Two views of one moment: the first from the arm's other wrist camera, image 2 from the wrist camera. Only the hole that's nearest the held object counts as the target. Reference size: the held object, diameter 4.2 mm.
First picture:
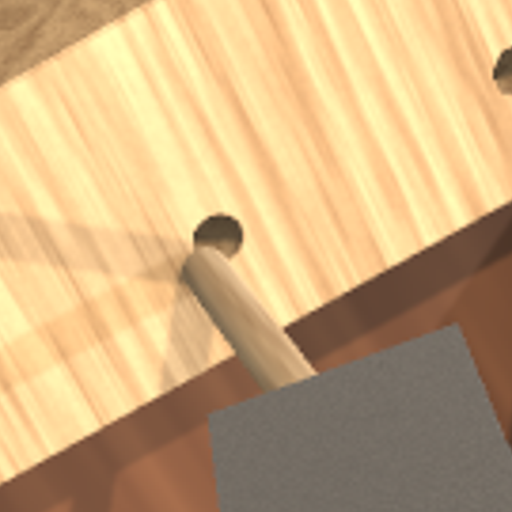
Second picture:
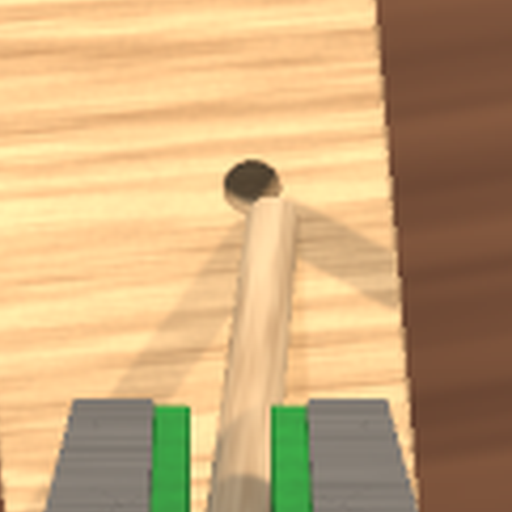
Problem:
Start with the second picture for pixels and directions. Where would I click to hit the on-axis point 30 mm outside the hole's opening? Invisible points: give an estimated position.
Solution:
x=257, y=342
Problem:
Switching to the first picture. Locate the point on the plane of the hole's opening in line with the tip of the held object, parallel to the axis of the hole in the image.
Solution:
x=201, y=264
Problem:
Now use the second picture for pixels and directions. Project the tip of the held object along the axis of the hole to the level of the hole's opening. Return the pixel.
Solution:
x=272, y=215
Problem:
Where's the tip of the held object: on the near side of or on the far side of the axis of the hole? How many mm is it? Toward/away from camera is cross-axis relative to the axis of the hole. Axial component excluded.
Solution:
far side, 2 mm
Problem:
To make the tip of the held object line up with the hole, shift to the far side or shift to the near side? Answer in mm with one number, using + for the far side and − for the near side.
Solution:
-2
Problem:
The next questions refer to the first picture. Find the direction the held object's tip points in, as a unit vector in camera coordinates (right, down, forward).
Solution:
[-0.13, -0.38, 0.92]
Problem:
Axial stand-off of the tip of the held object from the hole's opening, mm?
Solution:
1 mm
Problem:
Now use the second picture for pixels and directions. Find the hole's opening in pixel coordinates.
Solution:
x=252, y=189
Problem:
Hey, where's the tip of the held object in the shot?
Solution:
x=272, y=221
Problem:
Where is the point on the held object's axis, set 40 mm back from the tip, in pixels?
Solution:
x=247, y=447
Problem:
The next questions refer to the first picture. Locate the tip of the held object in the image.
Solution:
x=205, y=269
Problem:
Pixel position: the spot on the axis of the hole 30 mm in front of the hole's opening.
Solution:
x=312, y=366
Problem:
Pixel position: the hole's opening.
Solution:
x=218, y=239
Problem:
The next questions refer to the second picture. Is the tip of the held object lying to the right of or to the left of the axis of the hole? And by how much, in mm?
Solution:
right, 1 mm
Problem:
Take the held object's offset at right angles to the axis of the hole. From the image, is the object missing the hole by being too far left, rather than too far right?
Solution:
No
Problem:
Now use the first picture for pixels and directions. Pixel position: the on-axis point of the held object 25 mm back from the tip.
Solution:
x=273, y=361
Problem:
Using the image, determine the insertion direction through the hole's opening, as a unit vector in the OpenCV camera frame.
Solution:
[-0.16, -0.43, 0.89]
